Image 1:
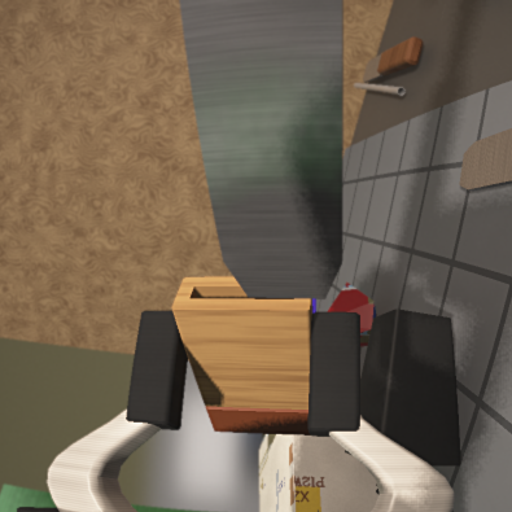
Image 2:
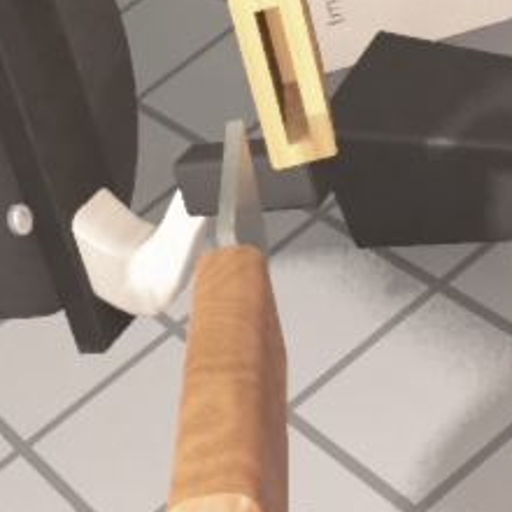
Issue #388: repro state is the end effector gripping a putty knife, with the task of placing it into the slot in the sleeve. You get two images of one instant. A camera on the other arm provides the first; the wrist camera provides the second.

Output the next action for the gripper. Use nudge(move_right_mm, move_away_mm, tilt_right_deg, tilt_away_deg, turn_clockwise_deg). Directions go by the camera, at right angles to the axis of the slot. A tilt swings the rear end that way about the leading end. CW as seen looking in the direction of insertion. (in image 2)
nudge(5.6, -11.1, 1, 2, -3)
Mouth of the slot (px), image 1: (242, 292)
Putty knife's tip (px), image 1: (286, 296)
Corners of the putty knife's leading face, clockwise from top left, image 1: (249, 293), (325, 295), (325, 299), (248, 297)
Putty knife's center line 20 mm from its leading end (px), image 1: (275, 190)
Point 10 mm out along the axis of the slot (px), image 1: (235, 249)
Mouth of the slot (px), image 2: (283, 77)
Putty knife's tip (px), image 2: (248, 166)
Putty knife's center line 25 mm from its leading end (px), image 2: (246, 228)
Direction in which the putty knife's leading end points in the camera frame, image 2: [0.00, -0.48, 0.88]
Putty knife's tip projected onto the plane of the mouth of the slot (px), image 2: (248, 152)
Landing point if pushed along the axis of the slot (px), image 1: (288, 321)
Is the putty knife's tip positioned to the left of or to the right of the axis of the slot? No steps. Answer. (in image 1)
Right
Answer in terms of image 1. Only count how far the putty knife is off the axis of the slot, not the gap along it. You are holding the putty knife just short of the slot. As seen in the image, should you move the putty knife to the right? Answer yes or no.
No
